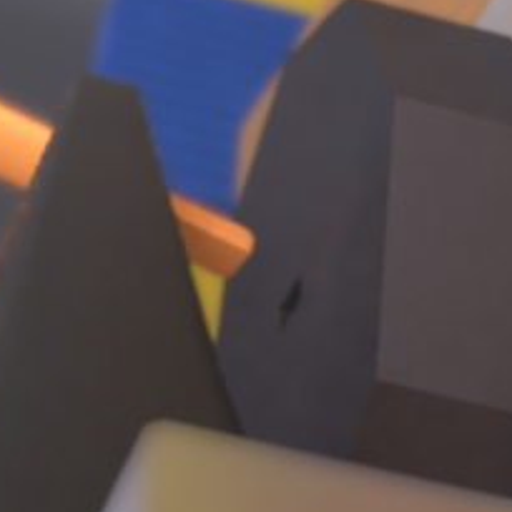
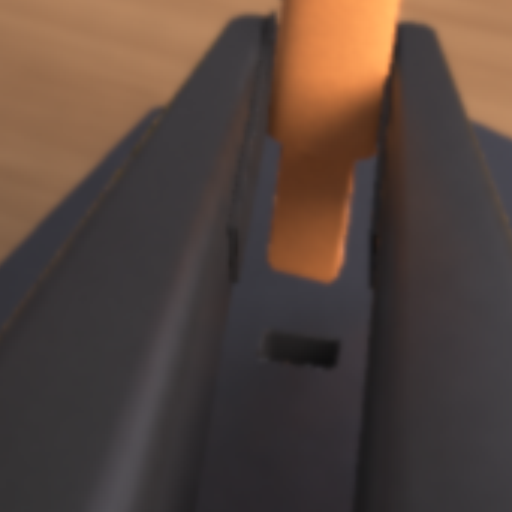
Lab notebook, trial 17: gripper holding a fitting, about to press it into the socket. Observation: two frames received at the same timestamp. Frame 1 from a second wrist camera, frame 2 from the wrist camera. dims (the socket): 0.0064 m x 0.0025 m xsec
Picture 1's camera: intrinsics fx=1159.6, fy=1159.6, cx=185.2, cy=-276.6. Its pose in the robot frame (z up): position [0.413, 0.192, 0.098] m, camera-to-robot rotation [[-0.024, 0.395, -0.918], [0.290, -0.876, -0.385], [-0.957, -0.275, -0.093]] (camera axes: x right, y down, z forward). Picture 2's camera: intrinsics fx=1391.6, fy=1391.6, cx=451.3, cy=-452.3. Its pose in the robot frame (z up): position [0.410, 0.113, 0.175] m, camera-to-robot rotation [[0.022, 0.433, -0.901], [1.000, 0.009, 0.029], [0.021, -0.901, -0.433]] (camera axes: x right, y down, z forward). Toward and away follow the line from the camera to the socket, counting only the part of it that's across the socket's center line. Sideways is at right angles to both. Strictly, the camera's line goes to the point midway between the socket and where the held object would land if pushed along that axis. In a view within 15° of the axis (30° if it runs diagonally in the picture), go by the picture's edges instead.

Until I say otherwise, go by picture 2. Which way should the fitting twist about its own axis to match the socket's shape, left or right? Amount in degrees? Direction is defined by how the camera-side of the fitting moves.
3° right
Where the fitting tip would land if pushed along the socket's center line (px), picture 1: (286, 268)
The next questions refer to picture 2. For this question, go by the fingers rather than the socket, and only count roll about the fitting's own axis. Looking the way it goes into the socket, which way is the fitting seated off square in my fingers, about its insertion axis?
Clockwise
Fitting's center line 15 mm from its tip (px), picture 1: (102, 191)
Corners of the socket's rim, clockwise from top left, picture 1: (299, 274), (300, 299), (277, 336), (277, 311)
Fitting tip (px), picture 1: (241, 257)
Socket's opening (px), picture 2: (299, 348)
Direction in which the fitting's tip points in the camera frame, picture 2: [-0.14, 0.95, 0.29]
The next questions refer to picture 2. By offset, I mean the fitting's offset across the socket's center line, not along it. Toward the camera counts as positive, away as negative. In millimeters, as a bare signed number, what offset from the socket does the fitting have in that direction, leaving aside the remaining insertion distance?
-4.1
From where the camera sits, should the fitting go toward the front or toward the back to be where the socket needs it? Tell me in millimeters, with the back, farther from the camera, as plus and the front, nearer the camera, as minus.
-4.1 mm
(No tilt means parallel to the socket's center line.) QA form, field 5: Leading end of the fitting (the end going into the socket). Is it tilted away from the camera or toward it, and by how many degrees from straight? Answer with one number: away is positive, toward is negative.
-8°
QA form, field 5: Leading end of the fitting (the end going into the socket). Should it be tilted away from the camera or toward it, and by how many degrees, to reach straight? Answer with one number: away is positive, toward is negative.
8°
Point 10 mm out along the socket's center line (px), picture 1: (187, 280)
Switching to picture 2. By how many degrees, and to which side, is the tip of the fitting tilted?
8° to the left
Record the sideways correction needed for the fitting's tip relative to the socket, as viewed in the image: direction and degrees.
Right, 8°
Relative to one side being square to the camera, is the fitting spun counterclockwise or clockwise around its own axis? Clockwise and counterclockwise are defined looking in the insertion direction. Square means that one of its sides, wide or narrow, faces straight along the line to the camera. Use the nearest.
Clockwise
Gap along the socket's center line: 4.6 mm
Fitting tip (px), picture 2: (303, 267)
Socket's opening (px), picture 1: (288, 305)
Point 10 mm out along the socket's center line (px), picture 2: (296, 267)
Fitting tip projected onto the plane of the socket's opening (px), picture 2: (304, 303)
